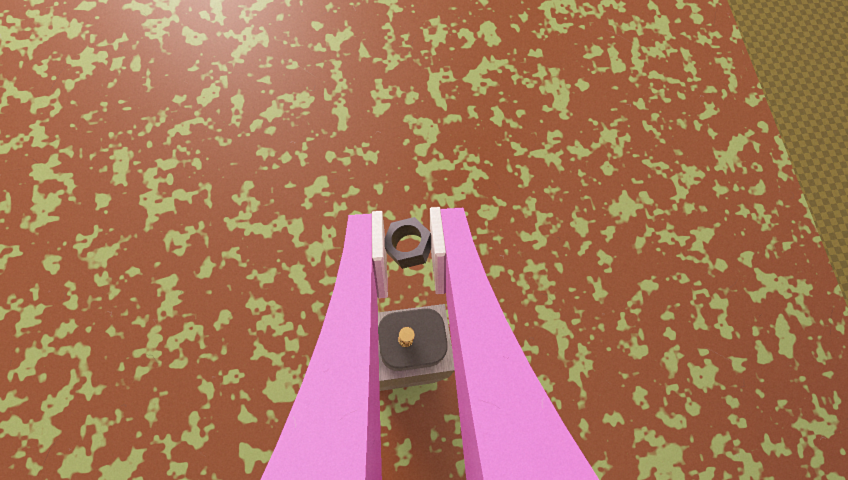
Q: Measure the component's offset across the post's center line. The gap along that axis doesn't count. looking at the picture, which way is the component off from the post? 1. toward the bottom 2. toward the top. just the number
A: 2
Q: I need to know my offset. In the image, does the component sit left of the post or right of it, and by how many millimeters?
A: Left of it, 2.6 mm
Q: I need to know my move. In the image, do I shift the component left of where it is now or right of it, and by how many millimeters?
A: Right of it, 2.6 mm
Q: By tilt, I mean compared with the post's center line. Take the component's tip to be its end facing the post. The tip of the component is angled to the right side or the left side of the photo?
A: It is angled to the right side.
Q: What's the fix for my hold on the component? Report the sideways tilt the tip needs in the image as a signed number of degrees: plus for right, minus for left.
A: -14°
